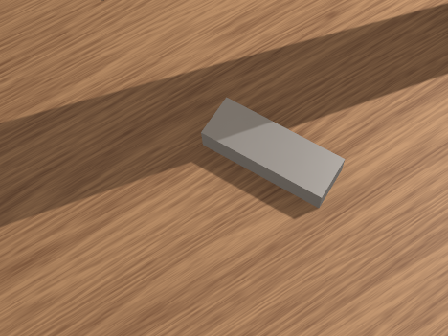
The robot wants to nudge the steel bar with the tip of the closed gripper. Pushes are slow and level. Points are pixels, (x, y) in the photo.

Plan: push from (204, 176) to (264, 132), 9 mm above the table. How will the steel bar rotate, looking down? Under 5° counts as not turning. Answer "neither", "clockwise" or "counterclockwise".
clockwise
